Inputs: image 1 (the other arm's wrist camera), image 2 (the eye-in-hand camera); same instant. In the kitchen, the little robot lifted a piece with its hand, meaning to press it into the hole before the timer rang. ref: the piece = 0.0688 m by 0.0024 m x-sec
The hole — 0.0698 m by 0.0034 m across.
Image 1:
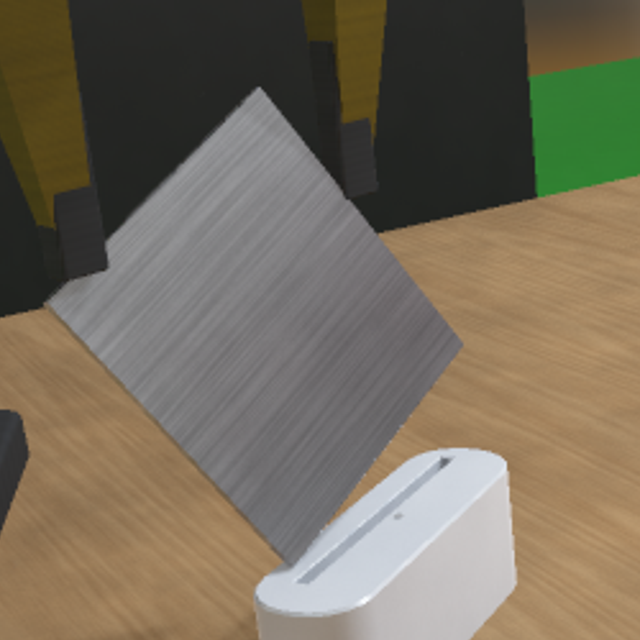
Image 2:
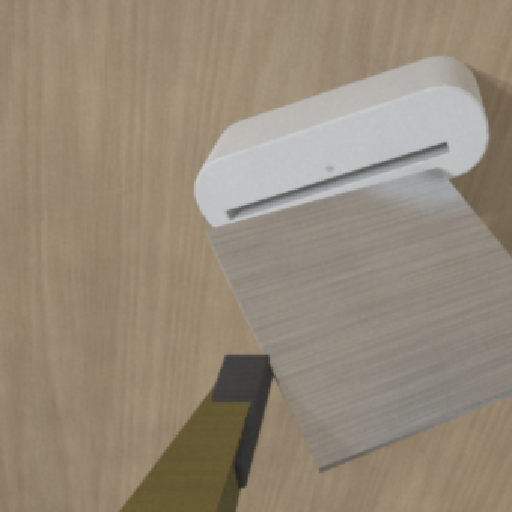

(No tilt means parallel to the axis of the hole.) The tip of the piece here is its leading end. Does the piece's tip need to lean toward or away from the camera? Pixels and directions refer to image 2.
It needs to lean away from the camera.
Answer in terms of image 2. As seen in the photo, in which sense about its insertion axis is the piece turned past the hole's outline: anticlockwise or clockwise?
clockwise
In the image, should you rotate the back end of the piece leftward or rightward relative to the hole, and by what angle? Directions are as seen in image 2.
Leftward, 30°
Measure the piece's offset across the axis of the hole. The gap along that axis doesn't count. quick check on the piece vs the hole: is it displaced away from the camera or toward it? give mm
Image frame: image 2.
toward the camera, 1.7 mm
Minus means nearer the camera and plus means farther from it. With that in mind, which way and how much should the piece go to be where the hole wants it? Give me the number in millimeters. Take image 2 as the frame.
+1.7 mm
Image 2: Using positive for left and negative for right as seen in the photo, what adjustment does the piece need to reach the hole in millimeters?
-1.0 mm
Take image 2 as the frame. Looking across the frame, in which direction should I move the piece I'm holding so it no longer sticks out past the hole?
To the right.
